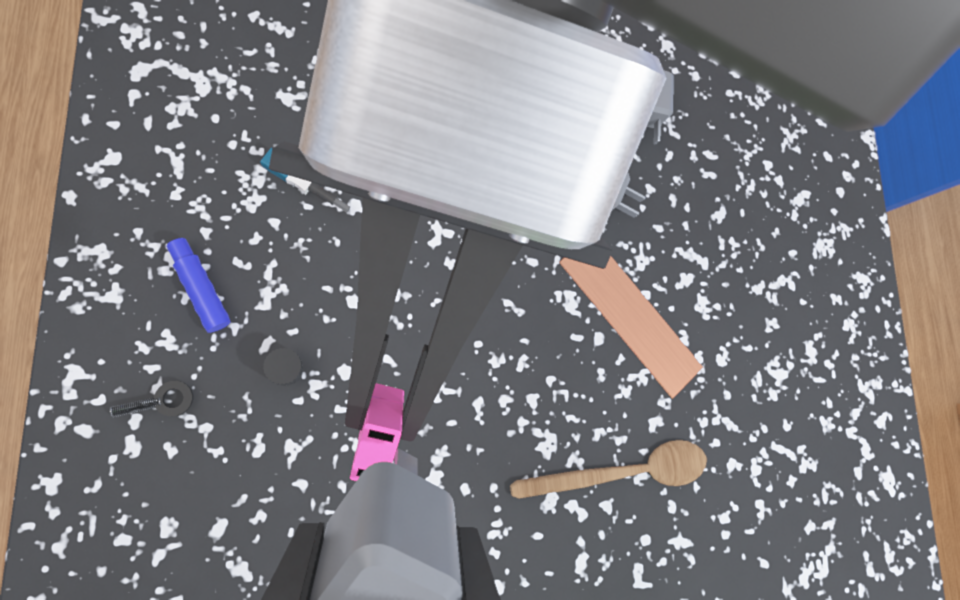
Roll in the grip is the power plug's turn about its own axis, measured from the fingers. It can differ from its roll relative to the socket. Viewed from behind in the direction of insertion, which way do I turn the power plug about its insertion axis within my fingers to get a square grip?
Anticlockwise
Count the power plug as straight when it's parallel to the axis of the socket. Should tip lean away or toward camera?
away
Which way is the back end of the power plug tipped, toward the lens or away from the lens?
Away from the lens
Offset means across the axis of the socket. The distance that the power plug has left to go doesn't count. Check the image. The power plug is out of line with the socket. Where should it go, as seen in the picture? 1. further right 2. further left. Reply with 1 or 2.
2
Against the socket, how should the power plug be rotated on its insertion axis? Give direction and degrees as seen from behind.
Anticlockwise 17°
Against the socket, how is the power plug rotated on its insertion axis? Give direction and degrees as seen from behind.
Clockwise 17°
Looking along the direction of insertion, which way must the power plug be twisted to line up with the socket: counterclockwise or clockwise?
counterclockwise
